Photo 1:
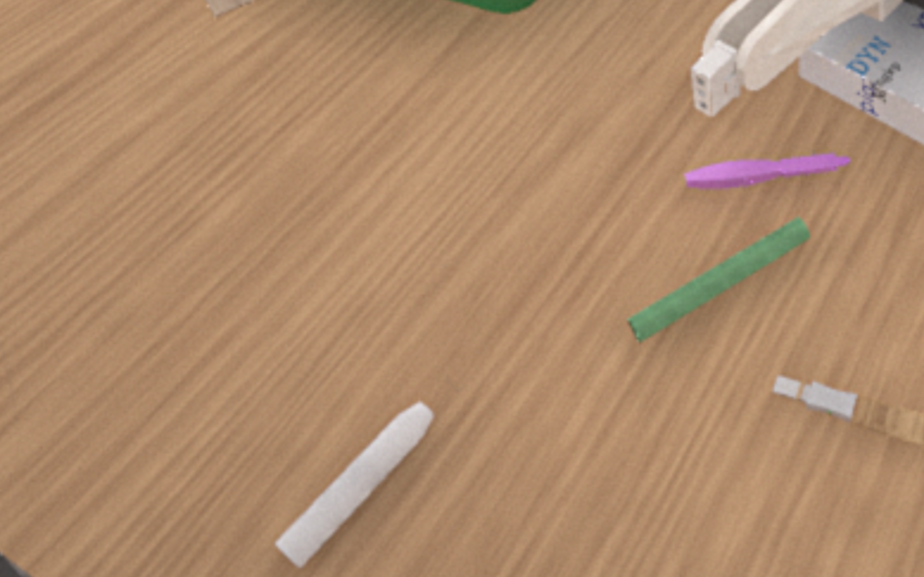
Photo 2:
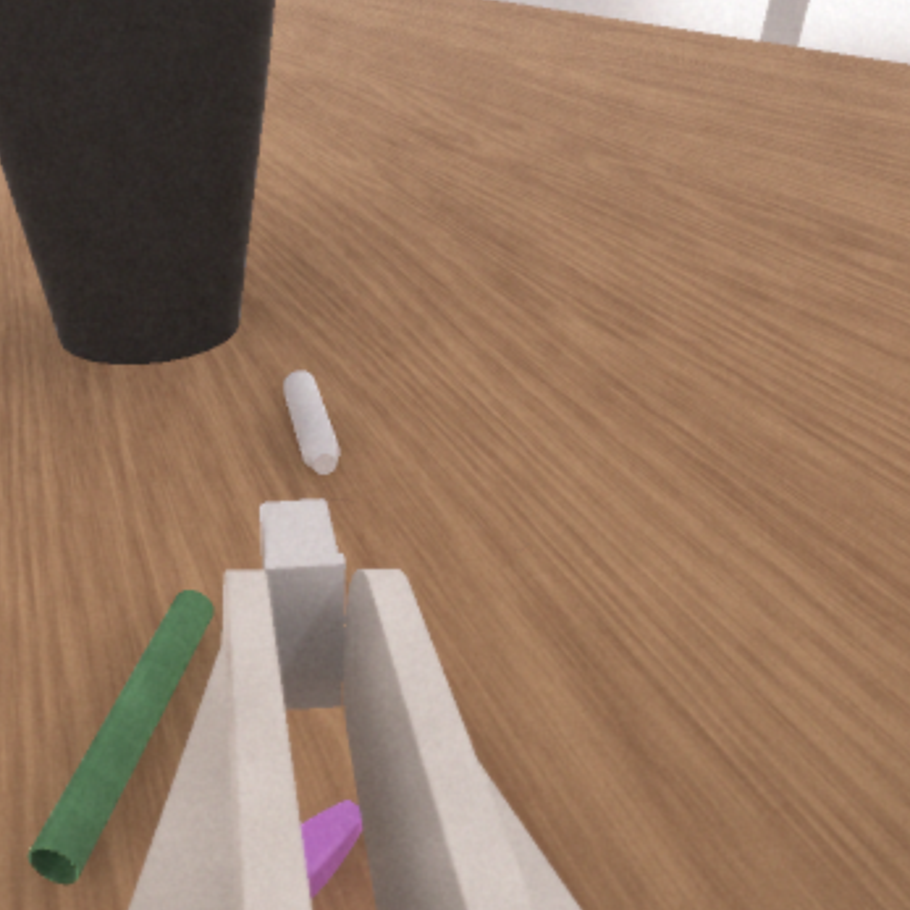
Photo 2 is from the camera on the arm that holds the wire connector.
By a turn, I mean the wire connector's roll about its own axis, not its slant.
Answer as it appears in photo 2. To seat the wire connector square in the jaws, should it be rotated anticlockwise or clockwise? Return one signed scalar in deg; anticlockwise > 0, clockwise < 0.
-4

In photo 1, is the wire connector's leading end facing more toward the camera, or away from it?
Toward
